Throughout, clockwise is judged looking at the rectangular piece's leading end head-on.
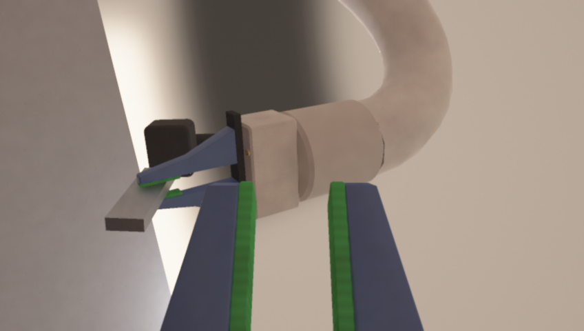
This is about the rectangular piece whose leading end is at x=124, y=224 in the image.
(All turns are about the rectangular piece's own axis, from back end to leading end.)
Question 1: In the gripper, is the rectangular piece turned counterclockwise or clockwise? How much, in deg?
5 degrees clockwise
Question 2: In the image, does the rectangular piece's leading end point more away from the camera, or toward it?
toward
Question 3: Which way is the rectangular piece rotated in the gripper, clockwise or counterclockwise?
clockwise
